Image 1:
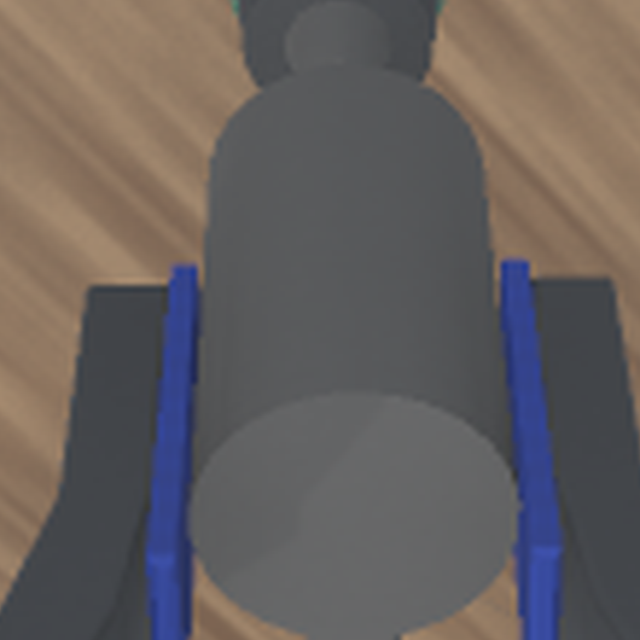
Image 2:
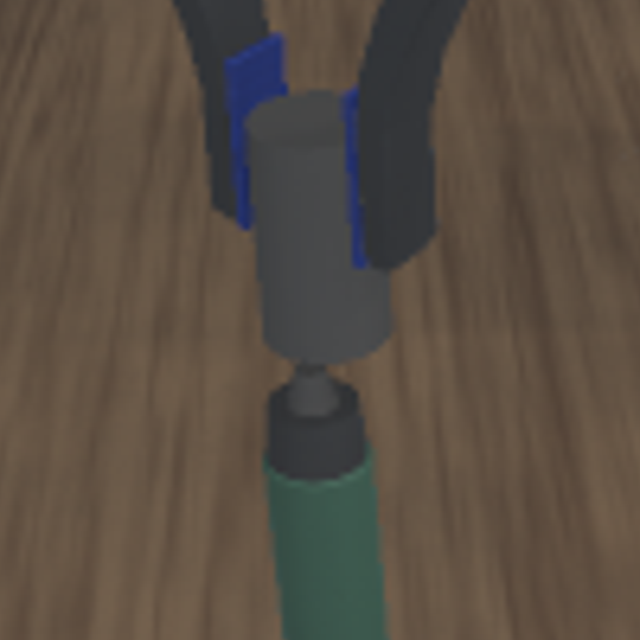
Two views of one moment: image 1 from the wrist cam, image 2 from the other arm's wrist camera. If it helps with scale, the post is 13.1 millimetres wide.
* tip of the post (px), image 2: [310, 367]
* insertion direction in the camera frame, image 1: [-0.03, -0.51, 0.86]
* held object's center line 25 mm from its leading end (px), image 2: [315, 151]

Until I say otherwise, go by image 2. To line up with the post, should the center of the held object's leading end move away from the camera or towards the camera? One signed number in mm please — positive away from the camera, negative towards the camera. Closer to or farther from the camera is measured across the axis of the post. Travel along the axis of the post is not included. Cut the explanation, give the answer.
-3.6

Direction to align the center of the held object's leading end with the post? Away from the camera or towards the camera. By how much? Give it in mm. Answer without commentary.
towards, 3.6 mm
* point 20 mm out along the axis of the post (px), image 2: [298, 226]
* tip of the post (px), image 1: [338, 90]
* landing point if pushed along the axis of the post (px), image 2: [329, 351]
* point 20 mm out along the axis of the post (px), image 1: [341, 294]

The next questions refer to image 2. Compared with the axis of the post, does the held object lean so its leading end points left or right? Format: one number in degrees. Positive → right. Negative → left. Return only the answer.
0
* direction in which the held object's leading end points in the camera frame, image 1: [-0.03, -0.52, 0.85]
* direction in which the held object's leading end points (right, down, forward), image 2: [-0.03, 0.93, 0.37]
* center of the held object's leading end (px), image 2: [327, 332]
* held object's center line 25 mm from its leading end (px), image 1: [353, 461]
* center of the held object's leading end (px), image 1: [346, 178]

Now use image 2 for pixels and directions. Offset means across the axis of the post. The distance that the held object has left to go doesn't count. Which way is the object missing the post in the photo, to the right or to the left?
It's missing it to the right.
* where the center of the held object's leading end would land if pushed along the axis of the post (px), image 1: [346, 151]

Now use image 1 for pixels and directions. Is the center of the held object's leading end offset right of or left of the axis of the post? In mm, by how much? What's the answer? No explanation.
right, 0.4 mm
